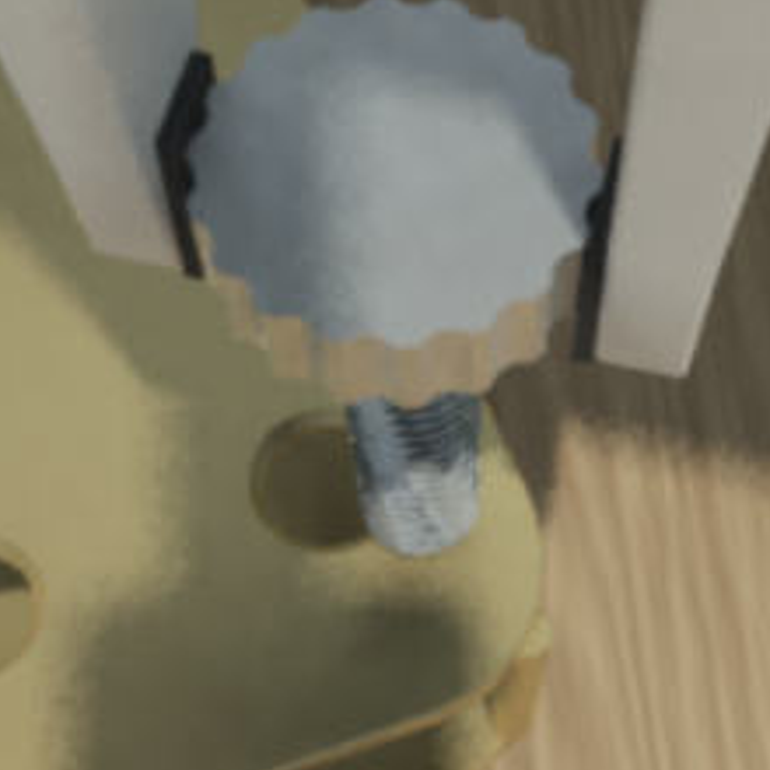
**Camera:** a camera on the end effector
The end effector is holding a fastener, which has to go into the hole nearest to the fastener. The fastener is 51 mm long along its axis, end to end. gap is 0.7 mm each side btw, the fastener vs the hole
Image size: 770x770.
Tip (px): [421, 502]
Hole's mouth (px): [328, 478]
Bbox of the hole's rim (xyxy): [262, 419, 395, 539]
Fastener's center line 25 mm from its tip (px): [410, 369]
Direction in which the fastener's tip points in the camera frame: [0.02, 0.31, 0.95]
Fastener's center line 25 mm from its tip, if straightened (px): [421, 369]
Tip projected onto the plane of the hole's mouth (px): [421, 508]
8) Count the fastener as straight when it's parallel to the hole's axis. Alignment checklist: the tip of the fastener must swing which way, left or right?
left
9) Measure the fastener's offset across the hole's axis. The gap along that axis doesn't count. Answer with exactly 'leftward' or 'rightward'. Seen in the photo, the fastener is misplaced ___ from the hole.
rightward
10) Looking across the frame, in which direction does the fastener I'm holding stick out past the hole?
To the right.
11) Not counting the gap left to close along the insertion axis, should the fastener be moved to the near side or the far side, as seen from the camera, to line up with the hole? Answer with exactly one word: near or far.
far
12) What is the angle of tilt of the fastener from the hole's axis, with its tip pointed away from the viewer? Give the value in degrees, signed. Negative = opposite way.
0
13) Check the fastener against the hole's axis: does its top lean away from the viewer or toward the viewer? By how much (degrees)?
0°
